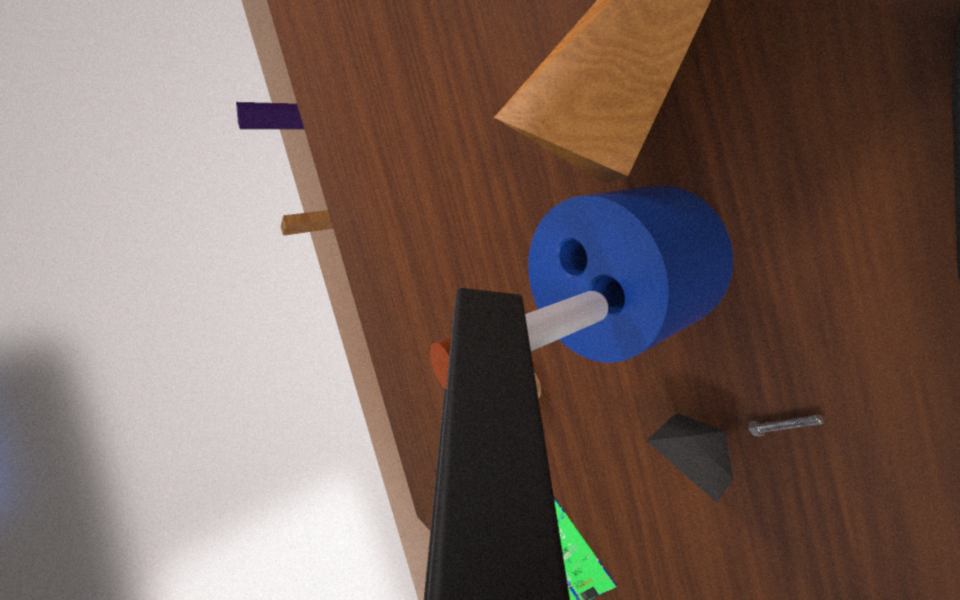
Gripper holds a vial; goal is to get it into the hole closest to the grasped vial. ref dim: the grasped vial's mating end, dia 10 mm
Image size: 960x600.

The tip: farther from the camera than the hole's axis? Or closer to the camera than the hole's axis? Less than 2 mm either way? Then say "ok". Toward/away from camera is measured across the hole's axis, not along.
ok
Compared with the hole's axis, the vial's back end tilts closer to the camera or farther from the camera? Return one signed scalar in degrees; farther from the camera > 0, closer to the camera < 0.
0.0
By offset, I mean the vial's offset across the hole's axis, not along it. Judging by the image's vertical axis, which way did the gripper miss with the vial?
Down
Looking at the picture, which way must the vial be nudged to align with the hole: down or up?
Up
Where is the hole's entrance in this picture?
(606, 295)
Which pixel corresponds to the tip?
(596, 305)
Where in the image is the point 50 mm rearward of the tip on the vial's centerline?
(464, 358)
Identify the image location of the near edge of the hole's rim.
(621, 289)
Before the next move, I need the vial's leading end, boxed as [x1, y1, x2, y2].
[584, 291, 608, 318]
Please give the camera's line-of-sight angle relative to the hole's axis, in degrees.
40.1°
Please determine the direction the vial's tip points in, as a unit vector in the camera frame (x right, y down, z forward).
[0.81, -0.25, 0.53]
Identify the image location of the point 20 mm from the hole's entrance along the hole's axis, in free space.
(564, 312)
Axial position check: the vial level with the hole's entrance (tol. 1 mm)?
No
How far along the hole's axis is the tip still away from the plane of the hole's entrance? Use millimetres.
6.7 mm
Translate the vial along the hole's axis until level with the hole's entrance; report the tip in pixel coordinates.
(609, 300)
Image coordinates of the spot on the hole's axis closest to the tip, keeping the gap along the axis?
(592, 301)
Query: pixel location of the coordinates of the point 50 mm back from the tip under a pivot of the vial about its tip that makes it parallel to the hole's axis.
(464, 358)
